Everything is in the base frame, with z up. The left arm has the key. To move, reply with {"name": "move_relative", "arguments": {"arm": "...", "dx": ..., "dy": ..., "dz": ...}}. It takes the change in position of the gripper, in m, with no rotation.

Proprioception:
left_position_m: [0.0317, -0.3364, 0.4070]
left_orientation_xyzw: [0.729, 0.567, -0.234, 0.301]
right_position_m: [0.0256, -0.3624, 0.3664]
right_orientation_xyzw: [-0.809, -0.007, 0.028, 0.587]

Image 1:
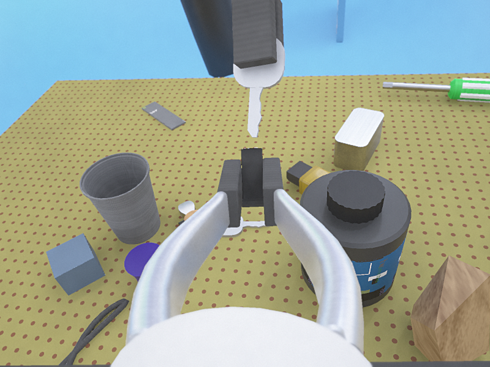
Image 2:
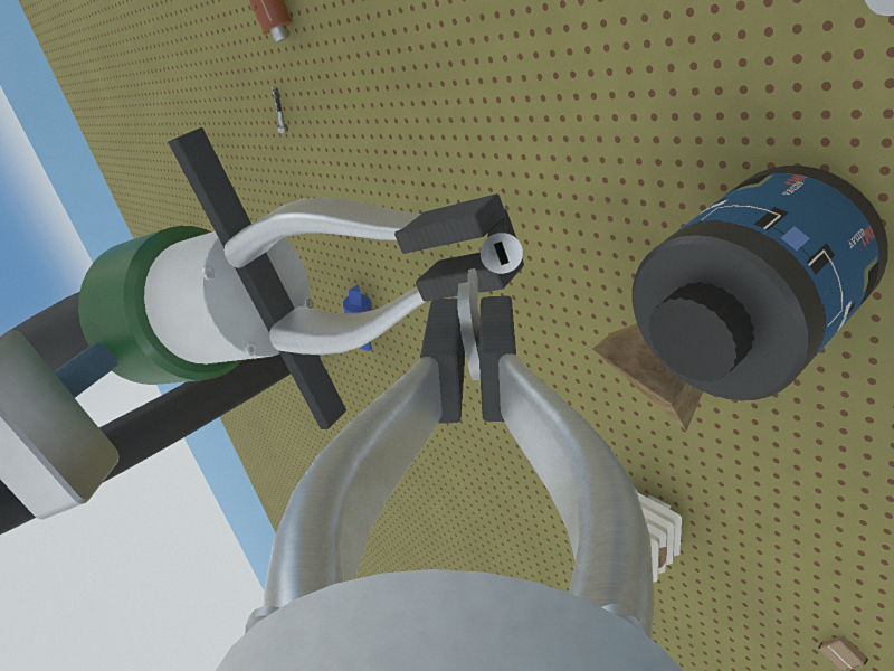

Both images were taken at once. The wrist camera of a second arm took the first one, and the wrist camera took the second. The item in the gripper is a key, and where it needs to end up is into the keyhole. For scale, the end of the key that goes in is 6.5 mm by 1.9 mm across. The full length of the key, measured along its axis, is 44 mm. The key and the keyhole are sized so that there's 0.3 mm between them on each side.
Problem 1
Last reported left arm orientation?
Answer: [0.729, 0.567, -0.234, 0.301]
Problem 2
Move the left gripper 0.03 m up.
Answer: {"name": "move_relative", "arguments": {"arm": "left", "dx": 0.0000, "dy": 0.0000, "dz": 0.0300}}
